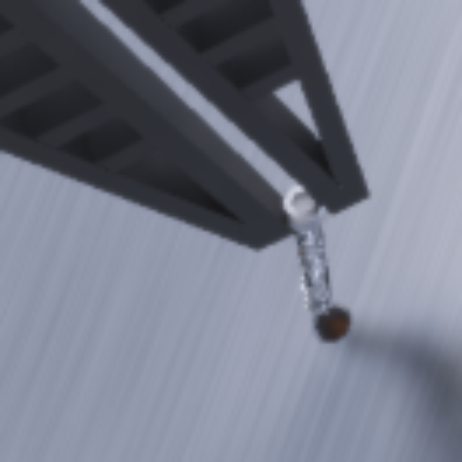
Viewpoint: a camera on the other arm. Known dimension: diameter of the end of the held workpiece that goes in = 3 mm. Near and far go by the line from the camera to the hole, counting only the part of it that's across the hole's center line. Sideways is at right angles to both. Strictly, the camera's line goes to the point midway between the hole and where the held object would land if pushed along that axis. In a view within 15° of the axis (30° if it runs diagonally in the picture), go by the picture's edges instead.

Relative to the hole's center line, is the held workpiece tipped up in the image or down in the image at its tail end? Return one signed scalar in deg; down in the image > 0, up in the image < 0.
-18

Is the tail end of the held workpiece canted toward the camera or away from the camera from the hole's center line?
Toward

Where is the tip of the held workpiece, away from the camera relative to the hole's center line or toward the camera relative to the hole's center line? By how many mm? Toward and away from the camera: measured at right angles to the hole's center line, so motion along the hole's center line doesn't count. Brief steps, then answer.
Tip at [319, 303], hole at [331, 322]
Gap along the axis ≈ 4.9 mm
Pushed straight in, it lands at [337, 319]
Its miss has a component of 2.7 px toward the camera
Scale that way ≈ 7.85 px/mm
Offset = 2.7 / 7.85 = 0.3 mm
So: 0.3 mm toward
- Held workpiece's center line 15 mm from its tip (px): [308, 233]
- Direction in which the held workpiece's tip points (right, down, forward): [0.17, 0.54, 0.82]
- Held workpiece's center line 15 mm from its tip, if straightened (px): [262, 252]
